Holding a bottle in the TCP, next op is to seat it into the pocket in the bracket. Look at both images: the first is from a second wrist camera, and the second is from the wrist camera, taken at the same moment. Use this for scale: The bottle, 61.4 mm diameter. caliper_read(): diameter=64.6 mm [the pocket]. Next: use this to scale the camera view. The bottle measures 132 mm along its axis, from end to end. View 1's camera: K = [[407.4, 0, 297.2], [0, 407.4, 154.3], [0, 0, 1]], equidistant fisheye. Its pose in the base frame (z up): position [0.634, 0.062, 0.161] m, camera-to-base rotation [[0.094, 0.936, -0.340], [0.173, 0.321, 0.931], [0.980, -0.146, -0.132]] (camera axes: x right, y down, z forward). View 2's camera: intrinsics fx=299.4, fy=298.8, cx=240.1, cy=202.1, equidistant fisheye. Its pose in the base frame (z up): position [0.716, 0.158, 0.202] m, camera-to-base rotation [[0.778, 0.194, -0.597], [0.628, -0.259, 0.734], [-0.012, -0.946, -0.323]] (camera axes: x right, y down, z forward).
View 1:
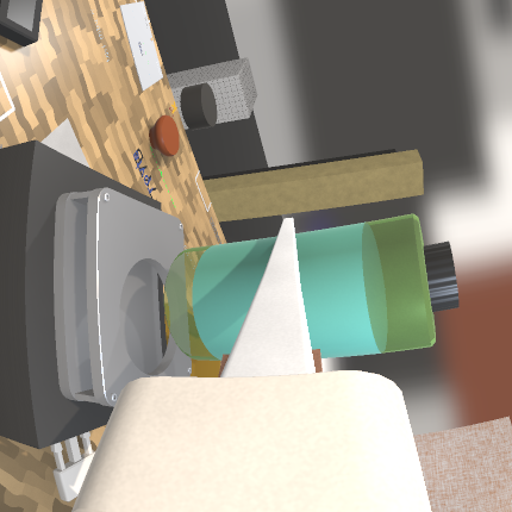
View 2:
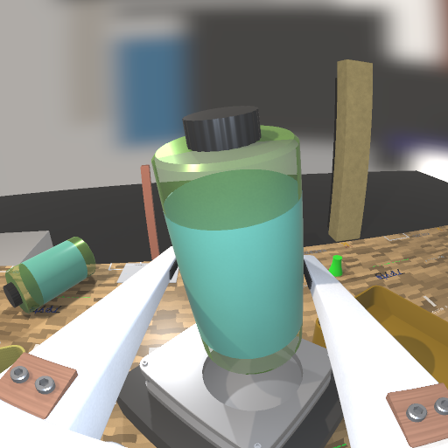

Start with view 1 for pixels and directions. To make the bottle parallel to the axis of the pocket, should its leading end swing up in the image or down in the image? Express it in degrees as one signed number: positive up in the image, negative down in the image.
0

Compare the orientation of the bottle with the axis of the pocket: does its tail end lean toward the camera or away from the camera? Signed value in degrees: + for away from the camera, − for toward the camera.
-9

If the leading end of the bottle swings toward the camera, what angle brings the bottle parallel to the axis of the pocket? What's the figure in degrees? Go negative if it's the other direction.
9

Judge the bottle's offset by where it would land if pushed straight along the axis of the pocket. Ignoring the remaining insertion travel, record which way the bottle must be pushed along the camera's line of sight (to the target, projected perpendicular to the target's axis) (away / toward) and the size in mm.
Toward, 7.9 mm

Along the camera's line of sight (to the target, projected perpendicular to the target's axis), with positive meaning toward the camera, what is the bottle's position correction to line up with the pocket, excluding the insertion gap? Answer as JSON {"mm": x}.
{"mm": 7.9}

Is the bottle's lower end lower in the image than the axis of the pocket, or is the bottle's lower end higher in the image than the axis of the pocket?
higher

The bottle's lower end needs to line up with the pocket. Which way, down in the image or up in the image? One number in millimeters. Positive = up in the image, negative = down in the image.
-6.7
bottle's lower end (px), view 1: [196, 304]
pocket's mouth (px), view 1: [153, 316]
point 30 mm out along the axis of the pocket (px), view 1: [203, 316]
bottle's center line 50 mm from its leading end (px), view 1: [282, 298]
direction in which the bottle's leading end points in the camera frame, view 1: [-0.94, 0.20, 0.28]
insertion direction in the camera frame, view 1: [-0.98, 0.15, 0.13]
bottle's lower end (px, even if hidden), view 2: [252, 334]
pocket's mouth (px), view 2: [252, 369]
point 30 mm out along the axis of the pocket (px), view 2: [253, 338]
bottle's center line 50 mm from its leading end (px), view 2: [243, 275]
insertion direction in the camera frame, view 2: [0.01, 0.95, 0.32]
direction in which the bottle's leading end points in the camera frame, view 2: [0.12, 0.89, 0.43]
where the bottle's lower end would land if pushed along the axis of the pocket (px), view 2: [252, 358]
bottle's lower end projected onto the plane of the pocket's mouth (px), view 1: [159, 304]

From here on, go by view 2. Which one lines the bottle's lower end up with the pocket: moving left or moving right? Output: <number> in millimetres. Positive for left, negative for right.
-0.5
